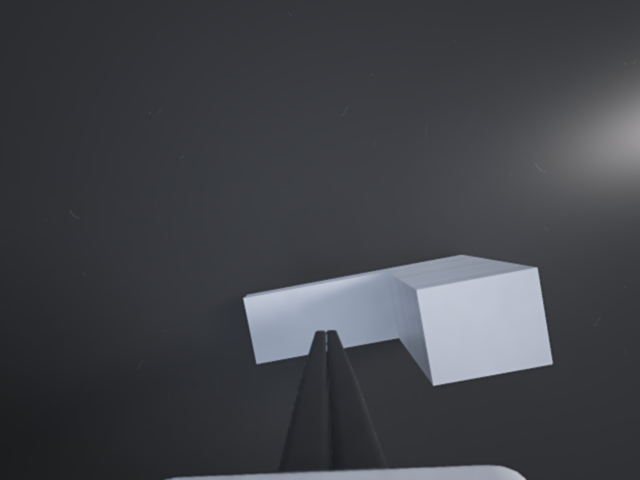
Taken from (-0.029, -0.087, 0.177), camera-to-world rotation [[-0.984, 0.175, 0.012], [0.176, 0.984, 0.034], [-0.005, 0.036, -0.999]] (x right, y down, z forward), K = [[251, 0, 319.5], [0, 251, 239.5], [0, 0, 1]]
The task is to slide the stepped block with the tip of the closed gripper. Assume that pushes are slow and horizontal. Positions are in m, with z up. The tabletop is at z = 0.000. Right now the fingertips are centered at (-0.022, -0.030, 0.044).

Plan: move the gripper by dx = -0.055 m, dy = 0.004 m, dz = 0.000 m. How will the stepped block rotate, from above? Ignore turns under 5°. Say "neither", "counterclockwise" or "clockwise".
neither

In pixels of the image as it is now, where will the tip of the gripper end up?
(428, 328)
